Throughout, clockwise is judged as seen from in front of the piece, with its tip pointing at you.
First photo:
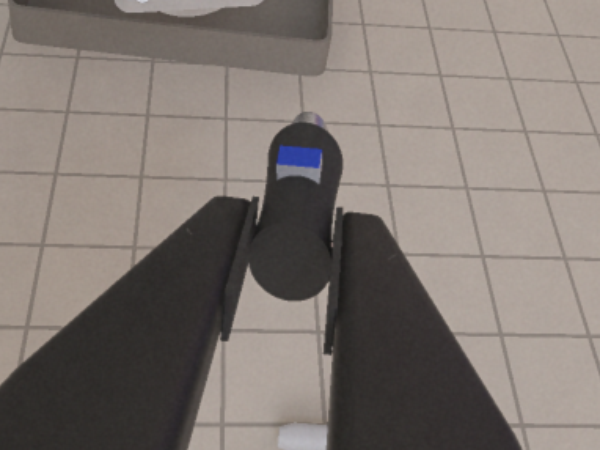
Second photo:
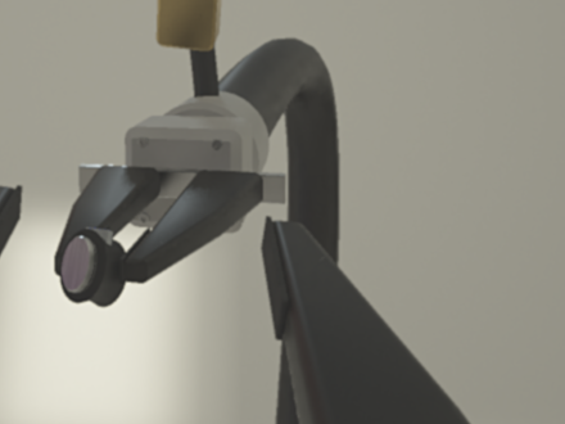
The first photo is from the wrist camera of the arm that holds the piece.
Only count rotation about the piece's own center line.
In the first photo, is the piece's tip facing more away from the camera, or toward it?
away
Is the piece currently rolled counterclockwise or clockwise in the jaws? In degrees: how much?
clockwise, 3°
